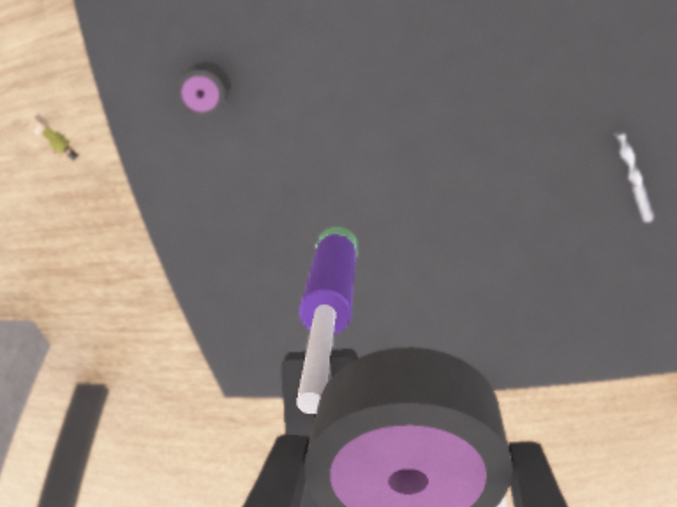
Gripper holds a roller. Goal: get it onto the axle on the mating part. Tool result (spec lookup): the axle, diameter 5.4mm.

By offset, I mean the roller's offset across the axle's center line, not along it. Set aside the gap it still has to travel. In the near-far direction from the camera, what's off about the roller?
It's too far from the camera.
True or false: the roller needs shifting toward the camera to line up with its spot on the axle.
True
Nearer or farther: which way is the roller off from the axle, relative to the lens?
Farther
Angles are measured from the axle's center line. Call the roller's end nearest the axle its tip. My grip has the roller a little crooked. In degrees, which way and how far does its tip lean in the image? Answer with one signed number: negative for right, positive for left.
-4°
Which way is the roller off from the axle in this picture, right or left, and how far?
Right, 18.8 mm
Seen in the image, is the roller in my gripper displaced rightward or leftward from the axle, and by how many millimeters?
Rightward, 18.8 mm
